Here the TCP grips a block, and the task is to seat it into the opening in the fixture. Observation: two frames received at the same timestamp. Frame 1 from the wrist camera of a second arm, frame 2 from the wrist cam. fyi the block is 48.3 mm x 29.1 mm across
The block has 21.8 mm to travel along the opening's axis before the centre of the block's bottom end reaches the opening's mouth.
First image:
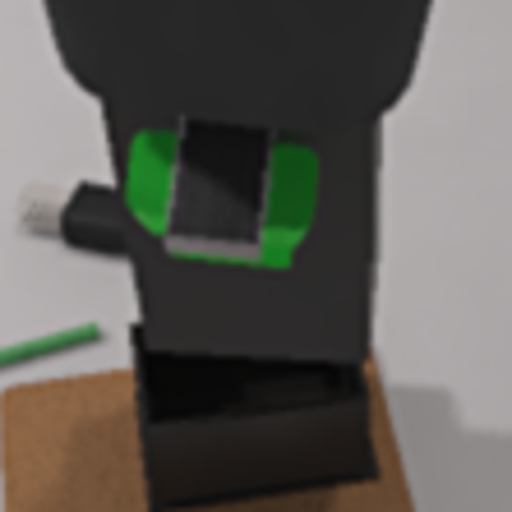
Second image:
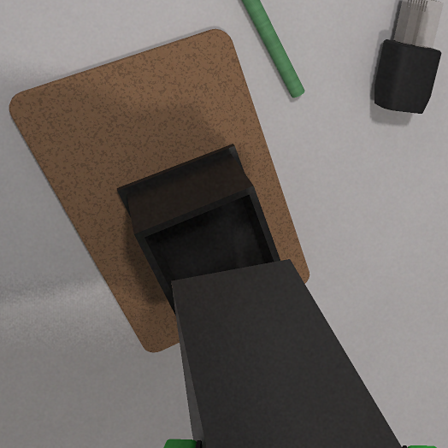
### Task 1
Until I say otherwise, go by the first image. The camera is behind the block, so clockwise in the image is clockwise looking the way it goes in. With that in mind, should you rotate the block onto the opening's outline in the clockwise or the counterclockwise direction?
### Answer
Rotate it in the counterclockwise direction.
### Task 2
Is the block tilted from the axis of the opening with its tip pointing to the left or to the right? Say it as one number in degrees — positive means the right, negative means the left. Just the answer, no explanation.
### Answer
-0.2
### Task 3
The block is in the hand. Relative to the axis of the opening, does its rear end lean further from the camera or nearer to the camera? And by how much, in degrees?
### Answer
1.5 deg nearer
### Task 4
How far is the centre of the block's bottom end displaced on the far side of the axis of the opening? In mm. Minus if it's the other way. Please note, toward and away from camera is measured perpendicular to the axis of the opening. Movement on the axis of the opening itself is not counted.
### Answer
-3
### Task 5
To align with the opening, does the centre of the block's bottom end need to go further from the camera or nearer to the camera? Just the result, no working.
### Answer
further
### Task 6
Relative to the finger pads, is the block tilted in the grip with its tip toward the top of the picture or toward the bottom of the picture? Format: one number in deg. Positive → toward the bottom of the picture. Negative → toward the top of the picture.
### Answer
21.8
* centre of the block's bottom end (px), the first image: [265, 305]
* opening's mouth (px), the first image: [247, 359]
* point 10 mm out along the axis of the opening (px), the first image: [244, 331]
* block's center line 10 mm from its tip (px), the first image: [263, 275]
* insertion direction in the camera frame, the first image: [0.02, 0.62, 0.78]
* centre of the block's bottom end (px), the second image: [238, 347]
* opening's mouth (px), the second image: [227, 284]
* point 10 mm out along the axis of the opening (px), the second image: [235, 302]
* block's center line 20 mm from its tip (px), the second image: [256, 400]
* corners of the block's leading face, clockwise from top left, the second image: [170, 280], [289, 258], [294, 402], [191, 430]
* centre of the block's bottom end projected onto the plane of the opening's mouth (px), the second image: [221, 303]
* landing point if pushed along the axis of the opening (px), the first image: [270, 368]
